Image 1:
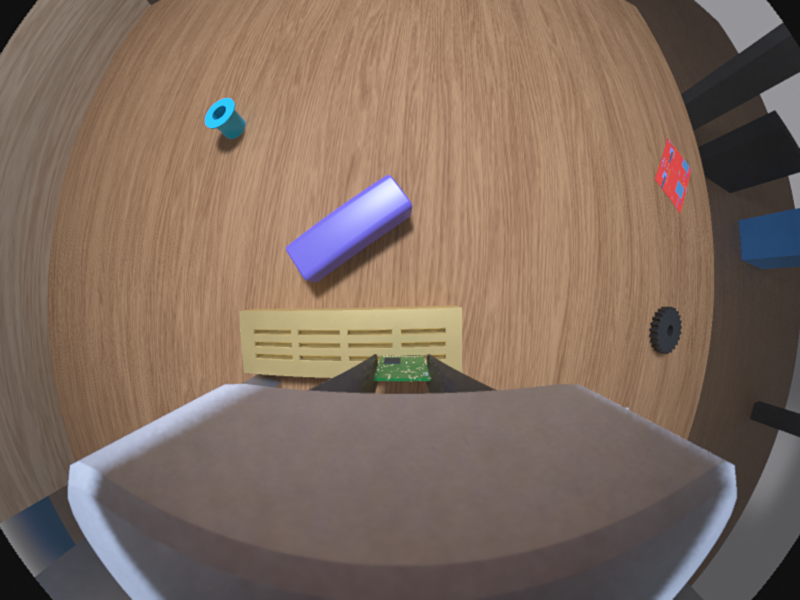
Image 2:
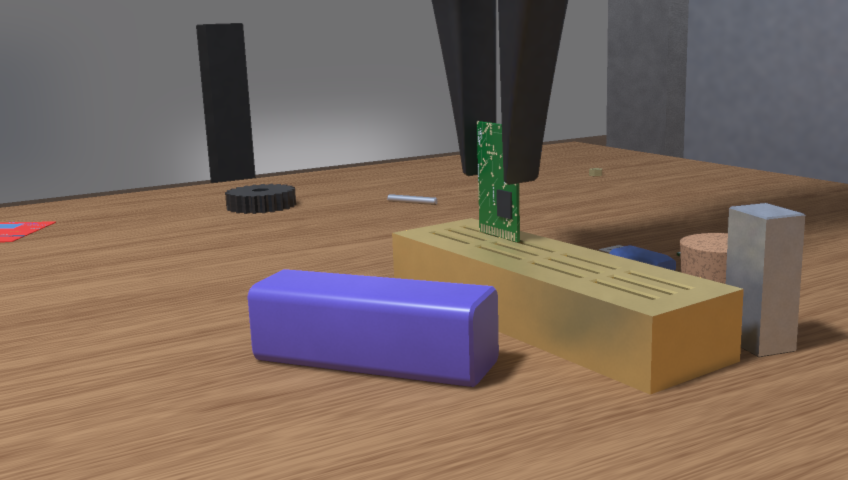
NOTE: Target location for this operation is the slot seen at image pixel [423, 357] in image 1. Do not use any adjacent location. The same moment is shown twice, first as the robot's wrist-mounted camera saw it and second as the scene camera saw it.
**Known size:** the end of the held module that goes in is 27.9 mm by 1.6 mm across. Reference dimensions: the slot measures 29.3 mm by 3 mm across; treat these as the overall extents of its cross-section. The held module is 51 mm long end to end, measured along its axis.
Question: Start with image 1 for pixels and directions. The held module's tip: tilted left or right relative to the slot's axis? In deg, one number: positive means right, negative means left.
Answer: 0
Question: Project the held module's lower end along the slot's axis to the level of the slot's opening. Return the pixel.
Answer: [402, 356]
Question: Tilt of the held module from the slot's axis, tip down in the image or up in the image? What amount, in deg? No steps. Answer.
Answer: 0°
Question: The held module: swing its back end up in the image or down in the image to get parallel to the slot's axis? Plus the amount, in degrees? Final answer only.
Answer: 0°
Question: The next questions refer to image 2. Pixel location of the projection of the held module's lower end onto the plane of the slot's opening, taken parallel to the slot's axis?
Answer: [499, 236]
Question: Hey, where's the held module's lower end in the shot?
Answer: [499, 236]
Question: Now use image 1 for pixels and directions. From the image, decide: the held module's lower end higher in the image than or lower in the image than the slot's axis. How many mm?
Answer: 0.8 mm higher
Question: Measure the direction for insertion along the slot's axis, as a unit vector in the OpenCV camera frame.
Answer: [0.00, 0.00, 1.00]
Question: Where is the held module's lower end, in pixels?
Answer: [402, 356]
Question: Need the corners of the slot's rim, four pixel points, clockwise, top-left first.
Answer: [401, 356], [445, 354], [445, 359], [401, 360]
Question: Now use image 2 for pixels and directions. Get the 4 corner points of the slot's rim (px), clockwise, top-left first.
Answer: [460, 226], [465, 225], [504, 236], [499, 237]
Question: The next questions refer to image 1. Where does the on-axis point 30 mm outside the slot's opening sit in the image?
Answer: [427, 370]
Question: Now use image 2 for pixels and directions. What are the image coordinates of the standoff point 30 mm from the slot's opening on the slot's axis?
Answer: [480, 167]
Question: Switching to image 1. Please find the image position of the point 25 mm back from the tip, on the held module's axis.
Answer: [402, 366]
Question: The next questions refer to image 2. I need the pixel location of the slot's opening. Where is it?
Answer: [481, 231]
